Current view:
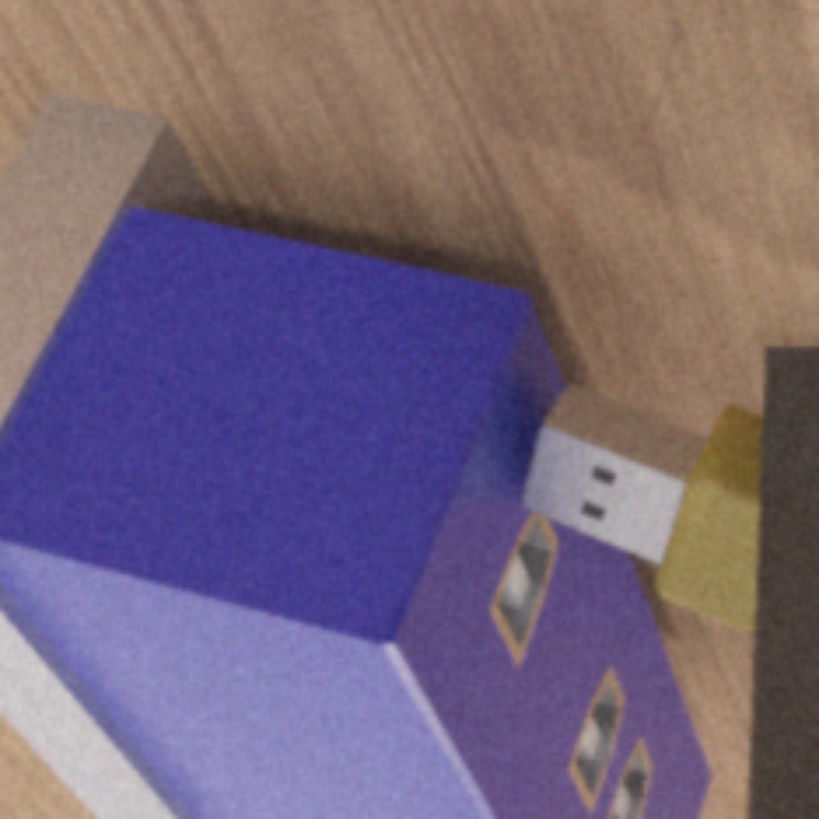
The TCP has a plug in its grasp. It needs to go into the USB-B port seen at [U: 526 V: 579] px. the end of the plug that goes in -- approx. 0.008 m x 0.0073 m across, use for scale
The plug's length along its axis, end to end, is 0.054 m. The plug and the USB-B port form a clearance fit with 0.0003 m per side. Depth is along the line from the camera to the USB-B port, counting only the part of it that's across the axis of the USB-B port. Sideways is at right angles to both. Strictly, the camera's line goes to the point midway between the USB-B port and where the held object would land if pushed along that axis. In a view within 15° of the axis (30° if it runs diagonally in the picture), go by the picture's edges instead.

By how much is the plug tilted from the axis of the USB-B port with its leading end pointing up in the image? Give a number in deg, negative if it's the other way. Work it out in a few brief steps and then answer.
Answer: Leading end at (545, 436)
10 mm back along its center line: (665, 486)
If it were straight, that would be at (666, 465)
The difference has a component of 19.4 px down in the image
At about 13.6 px/mm, that's 19.4 / 13.6 = 1.4 mm
Its tail end leans asin(1.4 / 10) = 8° that way, so its leading end points up in the image
Answer: 8

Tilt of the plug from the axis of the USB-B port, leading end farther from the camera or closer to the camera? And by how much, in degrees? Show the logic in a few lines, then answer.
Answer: If it were straight, the plug would be seen about 71° from end-on
It's seen about 82° from end-on
Its tail end leans 82 - 71 = 11° farther from the camera, so its leading end points closer to the camera
Answer: 11° closer

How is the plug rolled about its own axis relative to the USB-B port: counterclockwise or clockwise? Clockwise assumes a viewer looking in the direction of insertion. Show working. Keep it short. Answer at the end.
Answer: Across its leading end, its midline runs from (534, 476) to (556, 396)
Matched to the USB-B port, that would run from (544, 457) to (547, 415)
So it's rolled about 28° clockwise
Answer: Clockwise

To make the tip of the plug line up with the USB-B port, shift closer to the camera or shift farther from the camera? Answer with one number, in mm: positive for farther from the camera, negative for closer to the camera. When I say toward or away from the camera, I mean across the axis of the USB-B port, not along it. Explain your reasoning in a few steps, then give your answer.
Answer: Leading end at (545, 436), USB-B port at (526, 579)
Gap along the axis ≈ 1.1 mm
Pushed straight in, it lands at (532, 433)
Its miss has a component of 28.9 px closer to the camera
Scale that way ≈ 4.17 px/mm
Offset = 28.9 / 4.17 = 6.9 mm
Answer: 6.9
